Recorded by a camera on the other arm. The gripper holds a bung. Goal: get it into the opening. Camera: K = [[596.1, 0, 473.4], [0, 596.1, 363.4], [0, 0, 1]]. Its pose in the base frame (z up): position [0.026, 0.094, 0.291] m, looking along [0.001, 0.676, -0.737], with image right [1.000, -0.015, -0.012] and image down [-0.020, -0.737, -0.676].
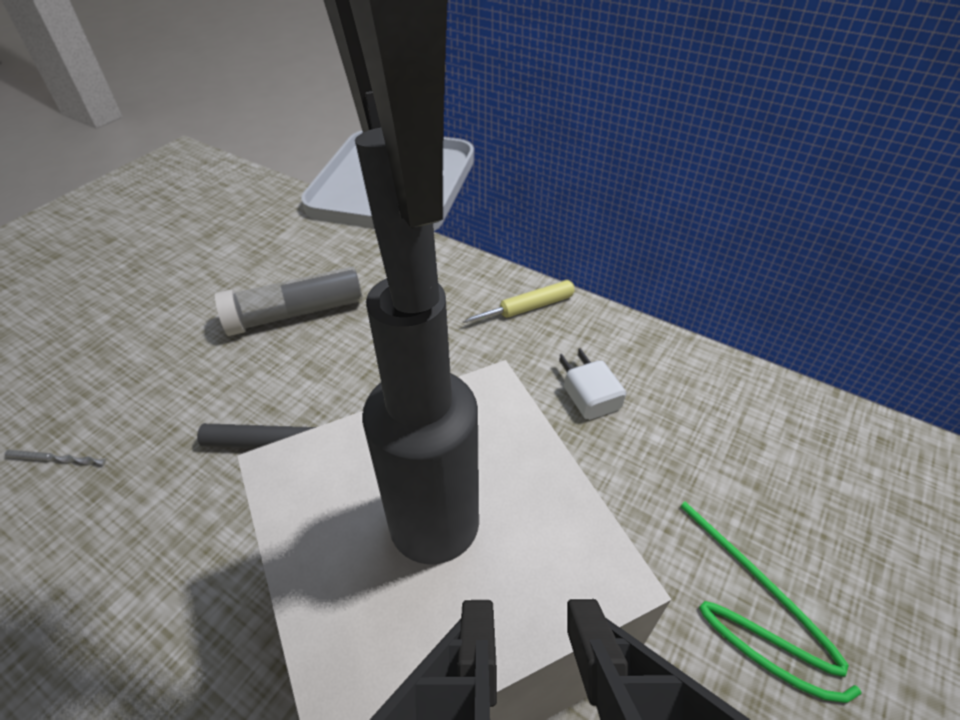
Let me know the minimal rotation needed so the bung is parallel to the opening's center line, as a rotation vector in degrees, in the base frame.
[10, 4, 0]

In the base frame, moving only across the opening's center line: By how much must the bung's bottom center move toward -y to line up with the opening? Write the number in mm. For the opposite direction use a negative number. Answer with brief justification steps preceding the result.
Move to the right ≈ -2.2 mm, along [0.99, 0.13, 0.00]
Move away from the viewer ≈ 4.4 mm, along [-0.13, 0.99, 0.00]
y: -2.2 × 0.13 + 4.4 × 0.99 = 4.1 mm
Final answer: -4.1

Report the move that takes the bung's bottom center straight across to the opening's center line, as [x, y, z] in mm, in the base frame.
[-2.8, 4.1, 0.0]

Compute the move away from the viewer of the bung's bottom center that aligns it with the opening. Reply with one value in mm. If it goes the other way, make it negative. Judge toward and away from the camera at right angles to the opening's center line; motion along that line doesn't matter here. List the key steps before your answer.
Bottom at [416, 300], opening at [405, 298]
Gap along the axis ≈ 3.1 mm
Pushed straight in, it lands at [417, 310]
Its miss has a component of 13.2 px toward the viewer
Scale that way ≈ 3.01 px/mm
Offset = 13.2 / 3.01 = 4.4 mm
Final answer: 4.4

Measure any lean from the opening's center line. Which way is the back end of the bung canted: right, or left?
It's canted left.

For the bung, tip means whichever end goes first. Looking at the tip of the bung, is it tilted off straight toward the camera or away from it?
Toward

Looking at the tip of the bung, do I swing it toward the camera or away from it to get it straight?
Away
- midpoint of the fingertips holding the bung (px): [407, 203]
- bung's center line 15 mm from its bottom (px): [405, 236]
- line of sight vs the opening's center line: 49°
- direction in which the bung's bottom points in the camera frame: [0.09, 0.79, 0.61]
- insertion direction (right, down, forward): [0.01, 0.68, 0.74]
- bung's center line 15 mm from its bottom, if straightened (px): [410, 242]
